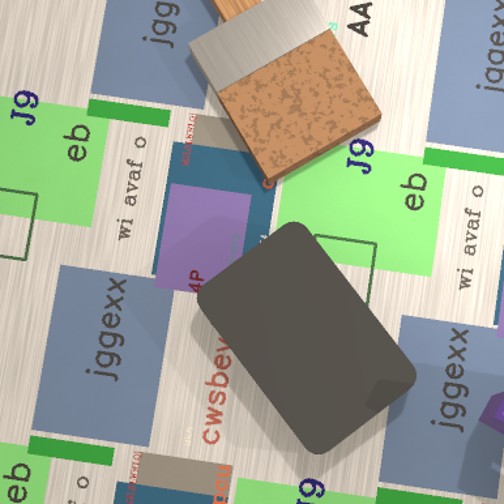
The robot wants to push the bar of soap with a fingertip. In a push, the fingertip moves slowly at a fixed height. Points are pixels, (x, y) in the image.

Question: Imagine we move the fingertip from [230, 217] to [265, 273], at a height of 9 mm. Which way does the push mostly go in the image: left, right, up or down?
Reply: down

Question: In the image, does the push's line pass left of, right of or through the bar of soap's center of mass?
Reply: Through it

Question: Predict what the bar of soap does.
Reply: It slides along with almost no turn.
